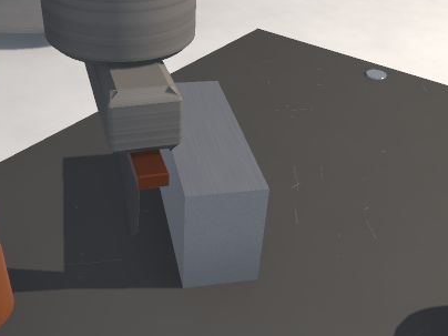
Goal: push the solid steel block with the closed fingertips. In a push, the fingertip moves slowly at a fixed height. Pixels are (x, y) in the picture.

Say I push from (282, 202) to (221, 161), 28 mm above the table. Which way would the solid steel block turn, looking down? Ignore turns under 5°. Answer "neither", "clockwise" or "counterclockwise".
counterclockwise

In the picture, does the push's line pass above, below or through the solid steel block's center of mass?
Above it

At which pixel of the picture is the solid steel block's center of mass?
(201, 175)

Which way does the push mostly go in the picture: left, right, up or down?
left
